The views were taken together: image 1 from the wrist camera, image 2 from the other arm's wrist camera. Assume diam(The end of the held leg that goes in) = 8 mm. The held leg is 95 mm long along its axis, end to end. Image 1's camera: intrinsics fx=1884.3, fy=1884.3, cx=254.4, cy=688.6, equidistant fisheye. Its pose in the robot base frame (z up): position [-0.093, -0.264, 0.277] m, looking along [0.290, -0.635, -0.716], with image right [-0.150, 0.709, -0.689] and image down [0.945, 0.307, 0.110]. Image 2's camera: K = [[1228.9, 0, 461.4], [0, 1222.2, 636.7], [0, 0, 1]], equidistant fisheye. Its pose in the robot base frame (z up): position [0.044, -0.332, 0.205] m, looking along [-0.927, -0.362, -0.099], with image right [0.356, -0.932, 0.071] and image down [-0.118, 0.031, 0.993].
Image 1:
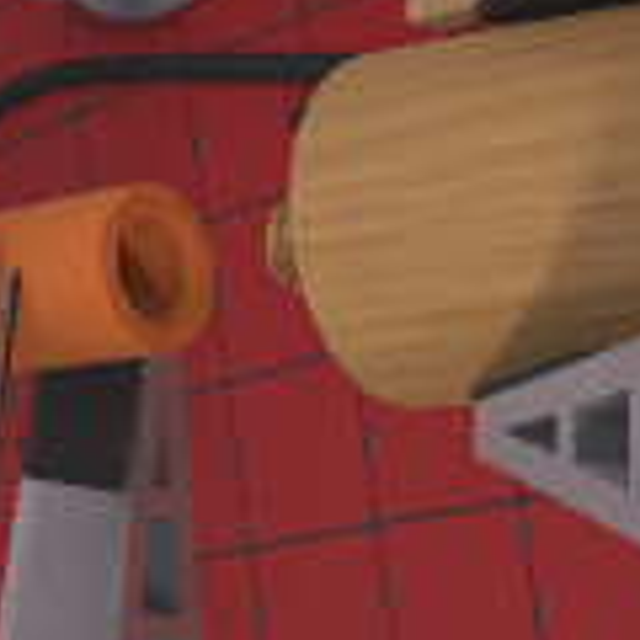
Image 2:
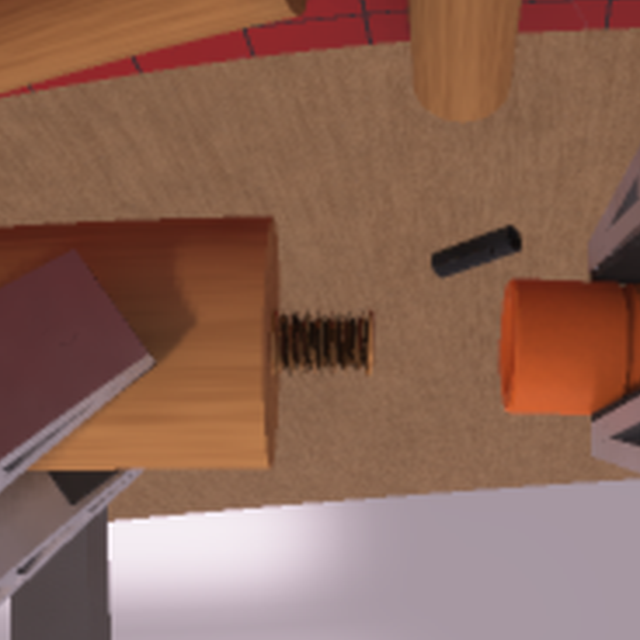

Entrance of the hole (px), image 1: x=159, y=267
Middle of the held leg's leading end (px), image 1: x=292, y=246
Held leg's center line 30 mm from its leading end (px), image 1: x=598, y=203
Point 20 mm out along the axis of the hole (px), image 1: x=334, y=239
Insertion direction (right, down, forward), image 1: [-0.76, -0.03, 0.64]
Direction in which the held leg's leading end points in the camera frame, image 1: [-0.76, -0.03, 0.64]
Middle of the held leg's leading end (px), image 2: x=373, y=343
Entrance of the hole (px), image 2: x=507, y=345
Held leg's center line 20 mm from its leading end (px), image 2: x=199, y=343
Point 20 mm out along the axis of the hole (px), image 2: x=334, y=342
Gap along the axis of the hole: 15.5 mm
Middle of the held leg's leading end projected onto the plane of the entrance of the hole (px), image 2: x=507, y=345
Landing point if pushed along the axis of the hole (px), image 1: x=159, y=267

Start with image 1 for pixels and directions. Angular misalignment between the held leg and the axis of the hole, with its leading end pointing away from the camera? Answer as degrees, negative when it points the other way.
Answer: 0.0

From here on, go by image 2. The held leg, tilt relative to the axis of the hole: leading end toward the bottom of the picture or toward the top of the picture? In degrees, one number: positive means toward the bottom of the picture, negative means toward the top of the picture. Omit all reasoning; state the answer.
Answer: 0.0
